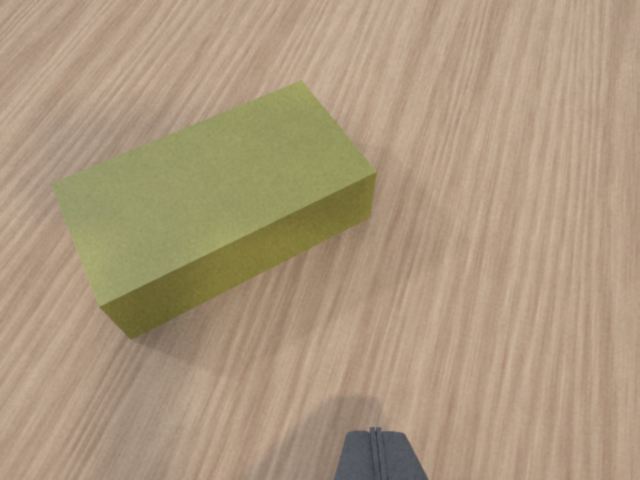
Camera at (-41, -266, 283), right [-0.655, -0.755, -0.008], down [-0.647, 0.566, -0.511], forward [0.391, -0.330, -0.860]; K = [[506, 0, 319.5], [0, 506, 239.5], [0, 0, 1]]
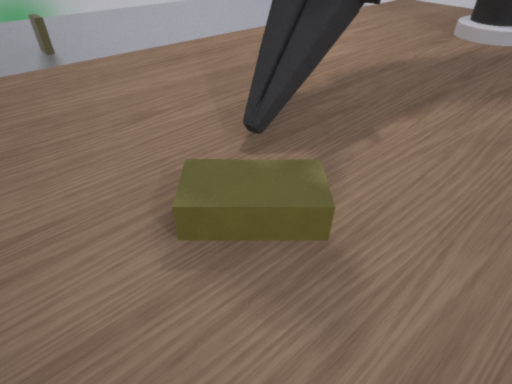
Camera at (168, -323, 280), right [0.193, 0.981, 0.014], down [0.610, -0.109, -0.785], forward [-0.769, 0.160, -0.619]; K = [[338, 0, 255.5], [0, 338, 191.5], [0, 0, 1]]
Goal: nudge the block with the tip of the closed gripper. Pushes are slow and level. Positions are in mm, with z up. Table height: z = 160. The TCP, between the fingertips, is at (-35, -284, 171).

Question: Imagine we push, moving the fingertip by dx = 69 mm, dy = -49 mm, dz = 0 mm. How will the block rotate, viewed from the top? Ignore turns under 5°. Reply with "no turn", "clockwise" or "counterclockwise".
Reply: counterclockwise

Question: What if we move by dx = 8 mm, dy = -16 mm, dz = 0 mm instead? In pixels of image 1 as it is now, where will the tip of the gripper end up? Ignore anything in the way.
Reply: (400, 366)
